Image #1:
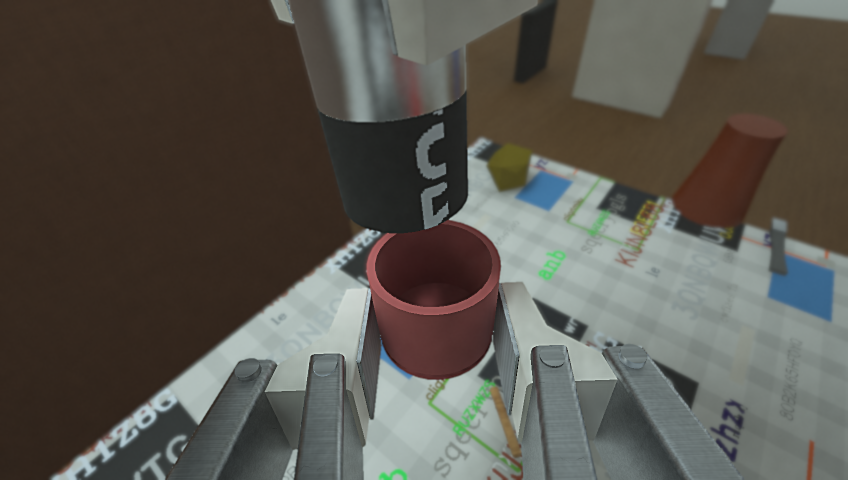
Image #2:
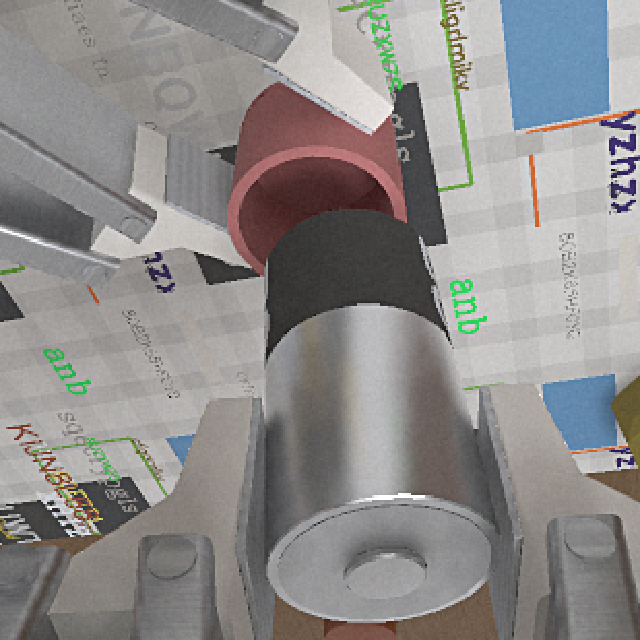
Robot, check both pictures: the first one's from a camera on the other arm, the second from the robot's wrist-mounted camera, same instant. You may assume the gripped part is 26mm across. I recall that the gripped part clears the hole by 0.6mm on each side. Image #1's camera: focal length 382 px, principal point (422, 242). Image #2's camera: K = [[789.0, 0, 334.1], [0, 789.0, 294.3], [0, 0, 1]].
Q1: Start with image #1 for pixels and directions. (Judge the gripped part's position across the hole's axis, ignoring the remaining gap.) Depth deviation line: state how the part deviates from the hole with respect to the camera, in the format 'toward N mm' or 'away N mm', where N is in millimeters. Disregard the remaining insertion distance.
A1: away 3 mm

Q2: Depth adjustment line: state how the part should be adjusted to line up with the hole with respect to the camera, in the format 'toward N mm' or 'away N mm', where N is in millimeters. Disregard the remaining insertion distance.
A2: toward 3 mm

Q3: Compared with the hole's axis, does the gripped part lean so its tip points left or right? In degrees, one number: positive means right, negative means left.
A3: 2.2

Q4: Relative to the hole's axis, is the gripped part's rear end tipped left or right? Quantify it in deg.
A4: Left, 2.2°

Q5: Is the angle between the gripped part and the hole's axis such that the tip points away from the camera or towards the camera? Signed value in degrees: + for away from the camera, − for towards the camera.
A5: -2.6
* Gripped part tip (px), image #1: (406, 196)
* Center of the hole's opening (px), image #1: (433, 260)
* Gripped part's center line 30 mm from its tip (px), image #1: (383, 36)
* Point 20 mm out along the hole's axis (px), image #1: (429, 189)
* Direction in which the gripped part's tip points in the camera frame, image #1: [0.09, 0.77, 0.64]
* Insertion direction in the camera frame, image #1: [0.05, 0.74, 0.67]
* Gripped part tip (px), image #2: (347, 274)
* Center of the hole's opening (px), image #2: (316, 223)
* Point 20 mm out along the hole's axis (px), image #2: (315, 300)
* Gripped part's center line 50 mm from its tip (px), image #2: (385, 567)
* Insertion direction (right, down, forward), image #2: [-0.01, -0.66, 0.75]
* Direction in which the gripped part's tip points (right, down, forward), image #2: [-0.07, -0.66, 0.75]
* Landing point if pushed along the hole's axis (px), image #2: (345, 211)
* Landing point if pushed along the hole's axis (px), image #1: (411, 254)
